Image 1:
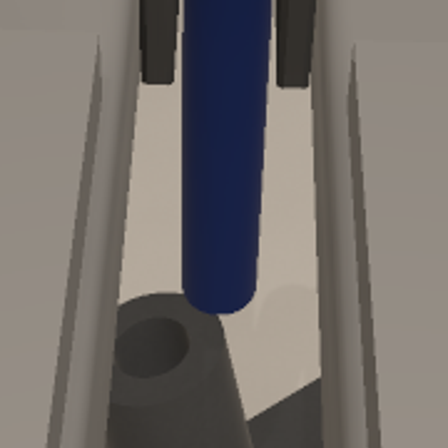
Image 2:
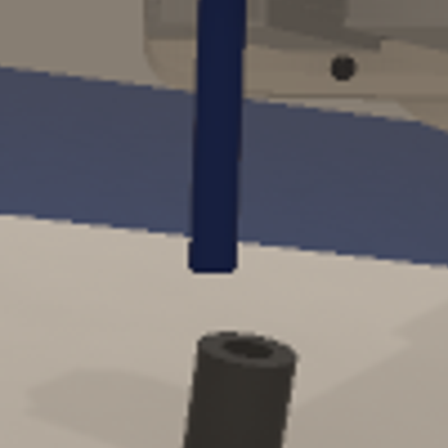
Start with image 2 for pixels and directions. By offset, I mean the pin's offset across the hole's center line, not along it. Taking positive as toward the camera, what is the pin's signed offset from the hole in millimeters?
-5.7 mm

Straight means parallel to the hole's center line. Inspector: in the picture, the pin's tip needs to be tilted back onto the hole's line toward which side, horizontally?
Left

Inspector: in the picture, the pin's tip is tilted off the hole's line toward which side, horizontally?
Right

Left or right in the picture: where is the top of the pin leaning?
Left

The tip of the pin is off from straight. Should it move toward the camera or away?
away

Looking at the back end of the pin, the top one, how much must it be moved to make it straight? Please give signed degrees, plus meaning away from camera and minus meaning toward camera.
-14°

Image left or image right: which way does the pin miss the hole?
Image left

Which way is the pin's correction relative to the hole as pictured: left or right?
Right

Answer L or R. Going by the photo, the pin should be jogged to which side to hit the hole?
R
